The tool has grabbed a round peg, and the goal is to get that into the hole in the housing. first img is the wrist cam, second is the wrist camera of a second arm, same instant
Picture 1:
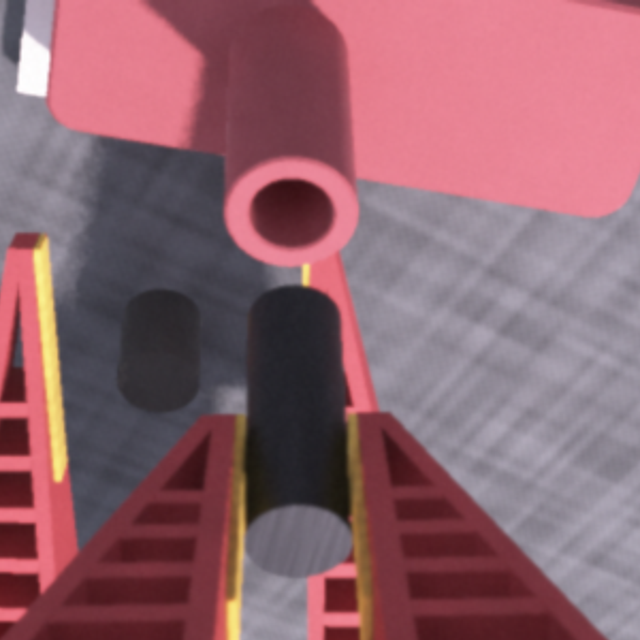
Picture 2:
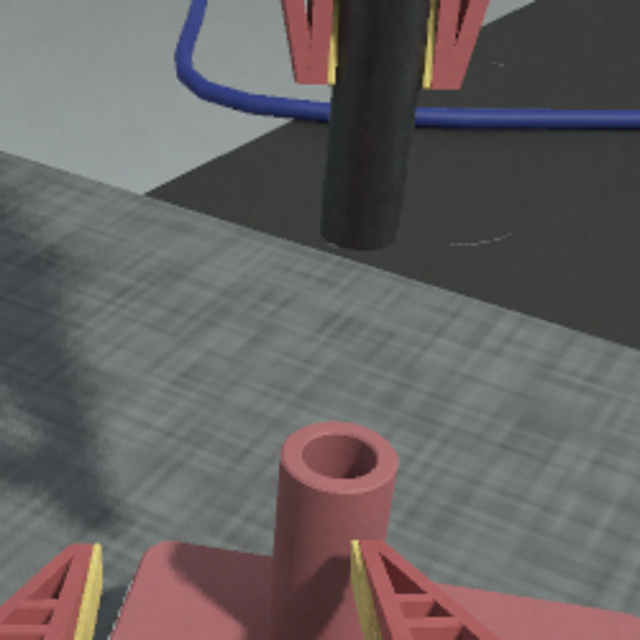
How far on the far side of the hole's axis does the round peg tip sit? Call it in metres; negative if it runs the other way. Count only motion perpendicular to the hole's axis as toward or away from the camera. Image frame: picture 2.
+0.0079
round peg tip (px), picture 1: (294,321)
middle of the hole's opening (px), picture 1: (291,214)
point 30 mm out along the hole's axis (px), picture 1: (293,375)
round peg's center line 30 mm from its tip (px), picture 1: (298,522)
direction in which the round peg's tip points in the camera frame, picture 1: [-0.03, -0.73, 0.68]
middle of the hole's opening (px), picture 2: (339,454)
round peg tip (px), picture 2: (358,231)
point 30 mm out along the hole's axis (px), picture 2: (362,261)
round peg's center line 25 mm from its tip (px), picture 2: (382,27)
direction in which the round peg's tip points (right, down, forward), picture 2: [-0.05, 0.71, 0.70]
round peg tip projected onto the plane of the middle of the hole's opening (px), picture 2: (336,422)
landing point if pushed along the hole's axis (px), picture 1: (291,161)
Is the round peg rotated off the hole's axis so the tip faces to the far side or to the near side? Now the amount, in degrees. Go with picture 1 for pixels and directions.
0°
